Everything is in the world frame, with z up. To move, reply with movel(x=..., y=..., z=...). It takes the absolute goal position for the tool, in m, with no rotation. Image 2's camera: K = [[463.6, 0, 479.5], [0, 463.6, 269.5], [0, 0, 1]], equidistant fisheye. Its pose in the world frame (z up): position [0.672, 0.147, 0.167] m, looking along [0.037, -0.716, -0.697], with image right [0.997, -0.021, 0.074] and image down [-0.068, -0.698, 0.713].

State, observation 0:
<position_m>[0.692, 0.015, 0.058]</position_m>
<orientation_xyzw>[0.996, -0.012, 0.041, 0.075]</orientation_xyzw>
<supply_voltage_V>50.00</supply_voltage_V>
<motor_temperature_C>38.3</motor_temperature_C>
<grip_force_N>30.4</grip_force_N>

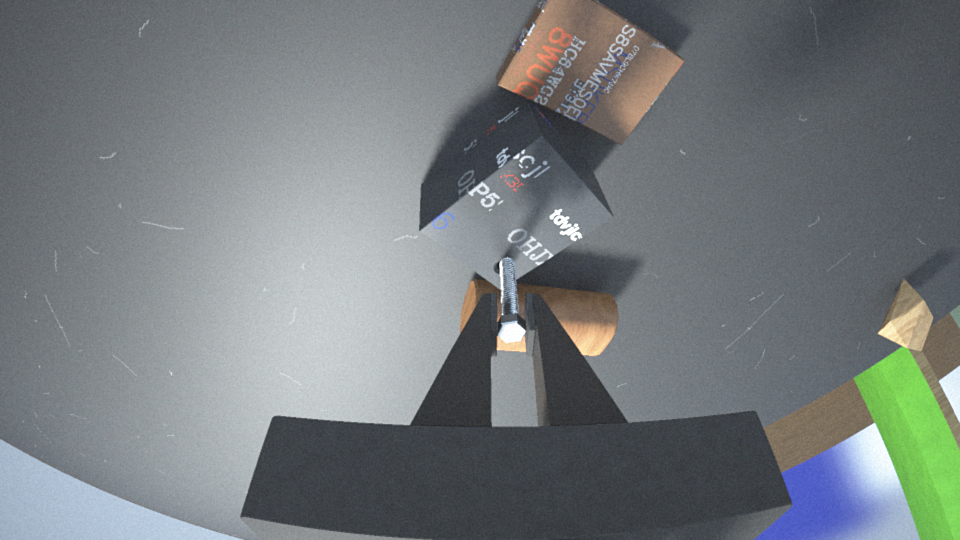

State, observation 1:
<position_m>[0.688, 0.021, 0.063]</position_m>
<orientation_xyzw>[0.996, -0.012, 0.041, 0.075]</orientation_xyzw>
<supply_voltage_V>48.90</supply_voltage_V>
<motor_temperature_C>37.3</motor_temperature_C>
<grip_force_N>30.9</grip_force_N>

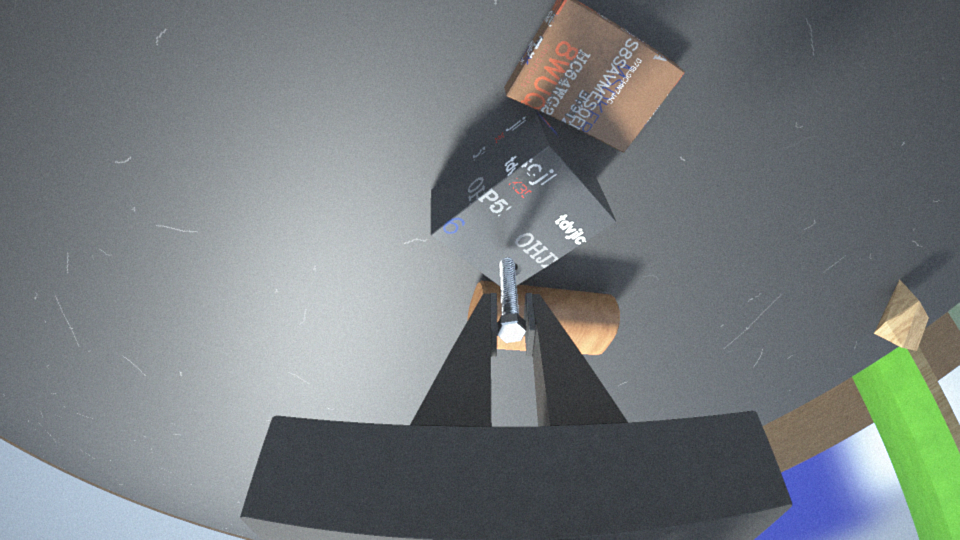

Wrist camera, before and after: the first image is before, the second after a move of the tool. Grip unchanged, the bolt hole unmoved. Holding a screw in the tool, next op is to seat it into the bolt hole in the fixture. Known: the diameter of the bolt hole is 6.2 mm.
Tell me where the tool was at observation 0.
[0.692, 0.015, 0.058]
